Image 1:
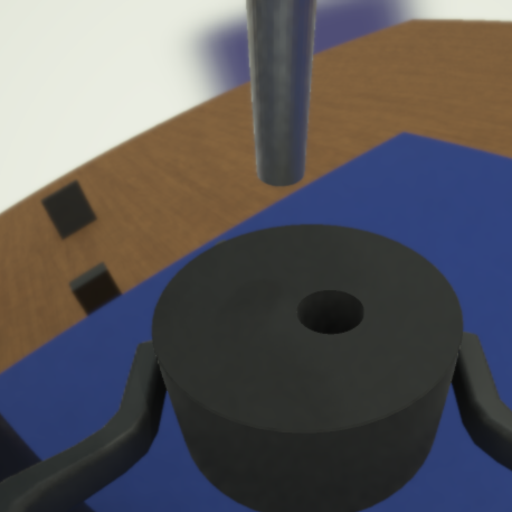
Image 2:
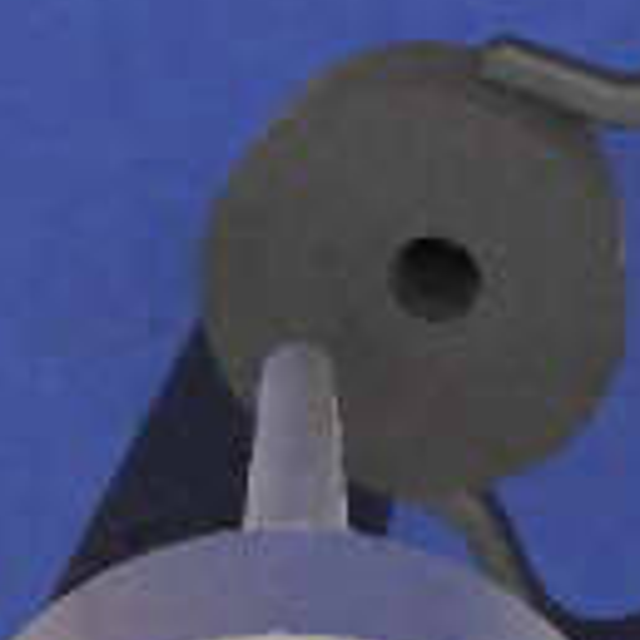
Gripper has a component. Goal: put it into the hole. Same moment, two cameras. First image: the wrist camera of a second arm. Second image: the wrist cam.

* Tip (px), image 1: (280, 172)
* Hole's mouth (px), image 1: (330, 310)
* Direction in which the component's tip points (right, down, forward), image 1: [-0.04, 0.69, 0.72]
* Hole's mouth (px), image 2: (434, 280)
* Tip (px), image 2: (298, 374)
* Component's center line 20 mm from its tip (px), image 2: (296, 471)
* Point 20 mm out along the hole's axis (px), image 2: (415, 349)
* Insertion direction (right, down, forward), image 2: [0.20, -0.22, 0.96]
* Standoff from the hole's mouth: 21.2 mm
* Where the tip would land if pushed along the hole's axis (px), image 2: (332, 299)
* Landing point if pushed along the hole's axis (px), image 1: (286, 273)

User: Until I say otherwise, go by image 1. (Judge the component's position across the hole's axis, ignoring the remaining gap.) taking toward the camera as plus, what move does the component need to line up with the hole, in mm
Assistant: +11.3 mm

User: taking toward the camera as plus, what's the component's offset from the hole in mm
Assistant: -11.3 mm

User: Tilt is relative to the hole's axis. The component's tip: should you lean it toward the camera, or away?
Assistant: toward

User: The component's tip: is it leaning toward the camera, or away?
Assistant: away

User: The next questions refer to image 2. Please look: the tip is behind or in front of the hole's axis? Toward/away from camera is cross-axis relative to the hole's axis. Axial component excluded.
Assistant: Behind
